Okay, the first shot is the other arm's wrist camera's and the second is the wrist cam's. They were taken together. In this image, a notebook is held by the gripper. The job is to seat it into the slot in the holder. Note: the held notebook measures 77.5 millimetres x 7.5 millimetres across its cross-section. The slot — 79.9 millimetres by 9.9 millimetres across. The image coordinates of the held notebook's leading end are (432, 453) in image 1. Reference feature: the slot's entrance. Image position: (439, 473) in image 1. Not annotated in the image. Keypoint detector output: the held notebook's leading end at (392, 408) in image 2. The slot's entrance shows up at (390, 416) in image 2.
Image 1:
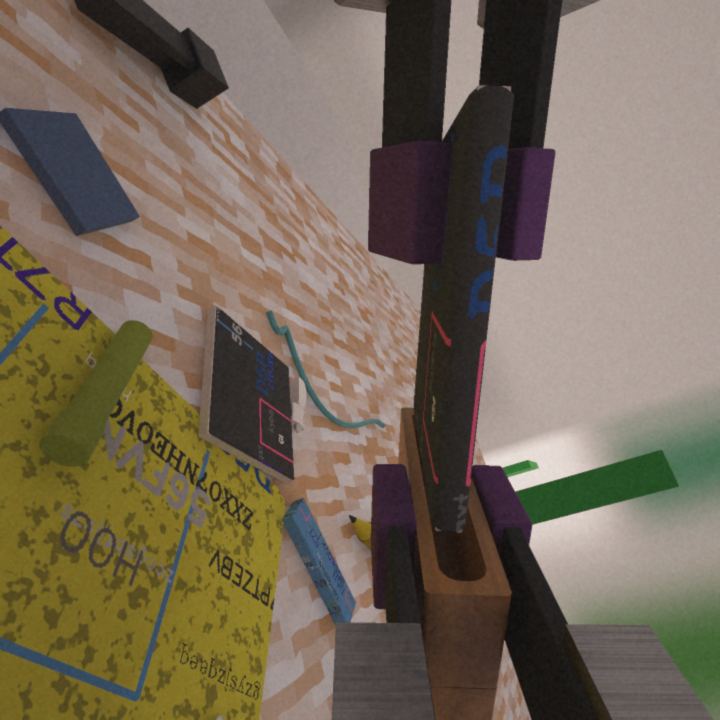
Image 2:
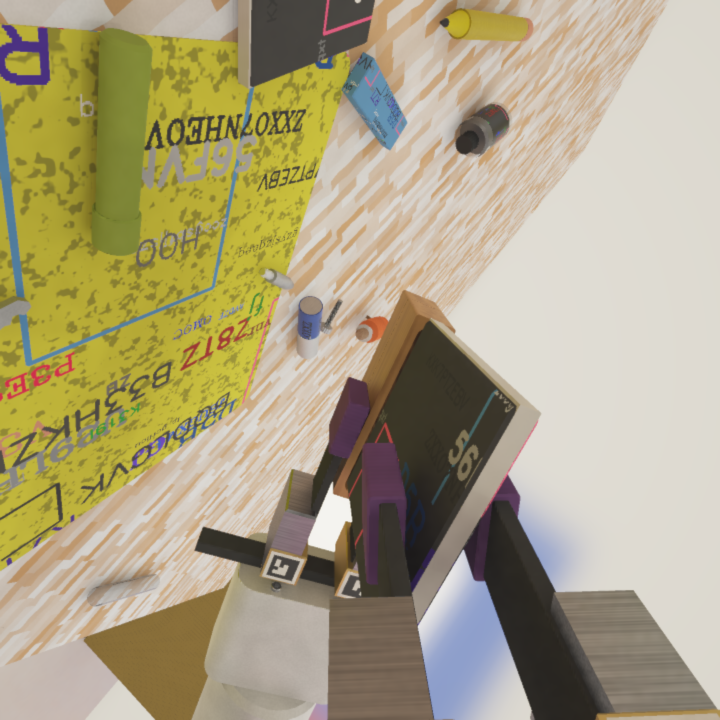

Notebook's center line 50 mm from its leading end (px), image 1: (448, 275)
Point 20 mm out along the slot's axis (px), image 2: (395, 442)
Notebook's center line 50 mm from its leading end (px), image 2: (418, 474)
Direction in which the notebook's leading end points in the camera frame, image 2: [-0.09, -0.30, 0.95]
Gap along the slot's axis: 3.1 mm
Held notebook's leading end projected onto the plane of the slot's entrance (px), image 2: (392, 405)
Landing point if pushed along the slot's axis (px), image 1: (432, 463)

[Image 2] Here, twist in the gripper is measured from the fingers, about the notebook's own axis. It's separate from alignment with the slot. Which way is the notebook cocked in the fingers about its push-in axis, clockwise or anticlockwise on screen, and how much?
clockwise, 24°

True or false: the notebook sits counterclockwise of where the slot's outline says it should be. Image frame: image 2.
False.

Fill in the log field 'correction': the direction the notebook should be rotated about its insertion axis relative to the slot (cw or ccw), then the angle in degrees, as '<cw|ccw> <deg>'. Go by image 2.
ccw 2

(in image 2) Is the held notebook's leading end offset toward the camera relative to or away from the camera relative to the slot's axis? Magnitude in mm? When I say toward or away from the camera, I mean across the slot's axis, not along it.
Toward, 5.1 mm

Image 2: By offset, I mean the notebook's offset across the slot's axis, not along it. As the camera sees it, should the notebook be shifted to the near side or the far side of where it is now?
the far side

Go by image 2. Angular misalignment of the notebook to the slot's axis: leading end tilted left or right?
Left

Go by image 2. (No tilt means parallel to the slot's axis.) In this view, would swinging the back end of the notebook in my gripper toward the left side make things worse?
No

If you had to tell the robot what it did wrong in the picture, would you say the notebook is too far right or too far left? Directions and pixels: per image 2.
I'd say it's too far right.

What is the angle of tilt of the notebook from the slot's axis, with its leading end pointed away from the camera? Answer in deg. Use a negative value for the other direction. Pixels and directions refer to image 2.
+3

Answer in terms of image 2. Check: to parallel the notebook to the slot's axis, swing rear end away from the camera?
Yes

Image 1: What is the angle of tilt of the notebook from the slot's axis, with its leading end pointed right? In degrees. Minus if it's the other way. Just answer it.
-1

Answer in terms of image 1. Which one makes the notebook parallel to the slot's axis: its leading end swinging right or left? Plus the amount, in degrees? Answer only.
Right, 1 degree
